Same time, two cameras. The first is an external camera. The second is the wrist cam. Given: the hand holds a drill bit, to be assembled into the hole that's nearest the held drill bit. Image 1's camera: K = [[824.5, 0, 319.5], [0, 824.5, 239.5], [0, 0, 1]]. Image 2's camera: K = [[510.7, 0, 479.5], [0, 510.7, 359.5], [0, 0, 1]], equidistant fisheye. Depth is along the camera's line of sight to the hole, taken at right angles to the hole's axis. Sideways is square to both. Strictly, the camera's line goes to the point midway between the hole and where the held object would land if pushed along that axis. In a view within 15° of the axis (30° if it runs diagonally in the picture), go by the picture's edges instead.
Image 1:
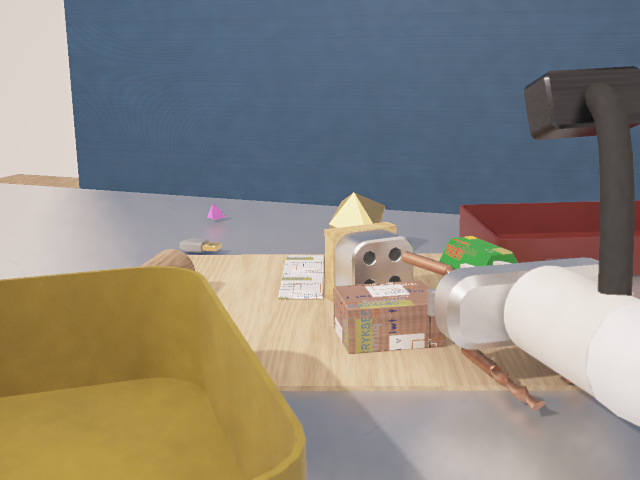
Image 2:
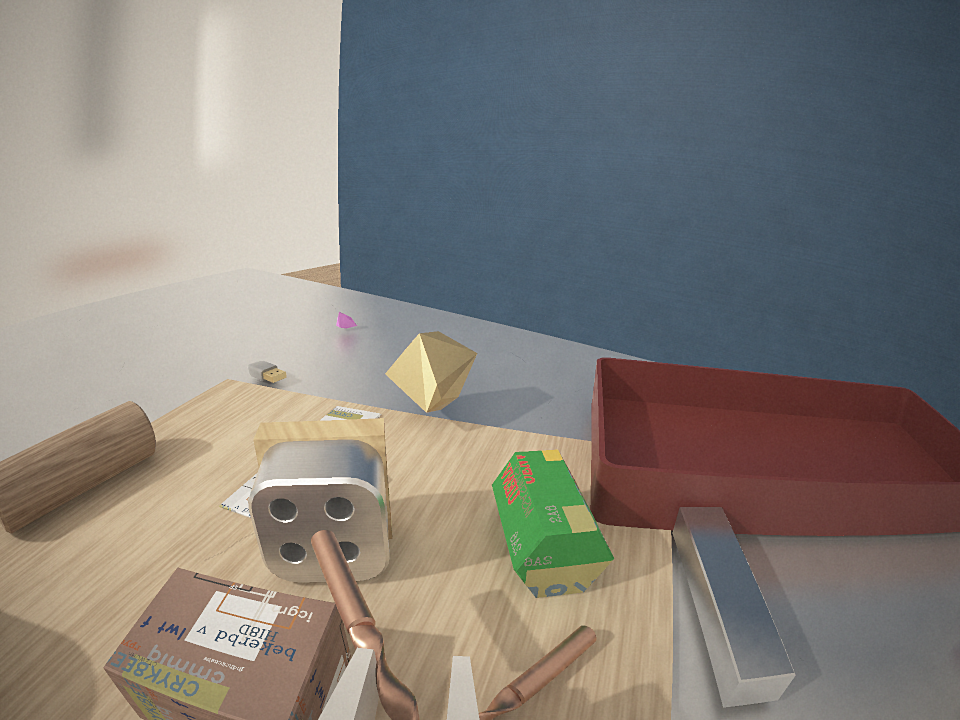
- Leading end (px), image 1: (405, 256)
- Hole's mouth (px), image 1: (395, 254)
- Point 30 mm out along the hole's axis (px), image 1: (419, 265)
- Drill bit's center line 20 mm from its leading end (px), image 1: (430, 265)
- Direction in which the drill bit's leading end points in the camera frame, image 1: [-0.70, -0.24, 0.67]
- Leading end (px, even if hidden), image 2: (322, 537)
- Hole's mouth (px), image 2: (339, 509)
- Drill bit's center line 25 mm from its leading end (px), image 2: (349, 601)
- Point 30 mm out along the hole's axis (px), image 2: (334, 574)
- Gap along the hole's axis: 18.2 mm
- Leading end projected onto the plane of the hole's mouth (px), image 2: (326, 500)
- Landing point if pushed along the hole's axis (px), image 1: (390, 249)
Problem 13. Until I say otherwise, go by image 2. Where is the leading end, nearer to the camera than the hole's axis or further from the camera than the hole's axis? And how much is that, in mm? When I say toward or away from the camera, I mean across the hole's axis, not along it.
2.7 mm nearer
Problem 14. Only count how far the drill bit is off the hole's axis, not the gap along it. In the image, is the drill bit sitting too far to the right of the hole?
No
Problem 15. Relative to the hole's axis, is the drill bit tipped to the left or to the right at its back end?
Right
